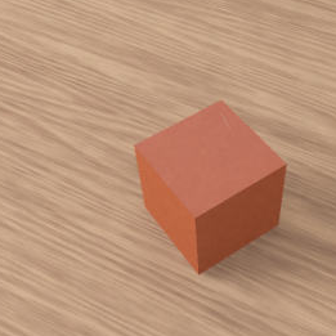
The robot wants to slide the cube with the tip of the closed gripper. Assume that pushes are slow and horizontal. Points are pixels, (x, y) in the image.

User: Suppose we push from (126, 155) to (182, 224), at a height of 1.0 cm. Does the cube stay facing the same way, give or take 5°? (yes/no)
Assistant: no
